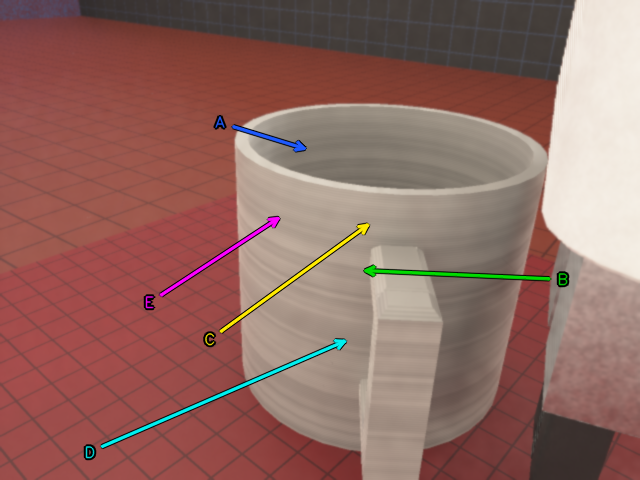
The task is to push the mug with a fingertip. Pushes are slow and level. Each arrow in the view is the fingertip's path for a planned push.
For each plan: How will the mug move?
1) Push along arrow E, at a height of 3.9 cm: It slides, and turns clockwise by about 20° (seen from above).
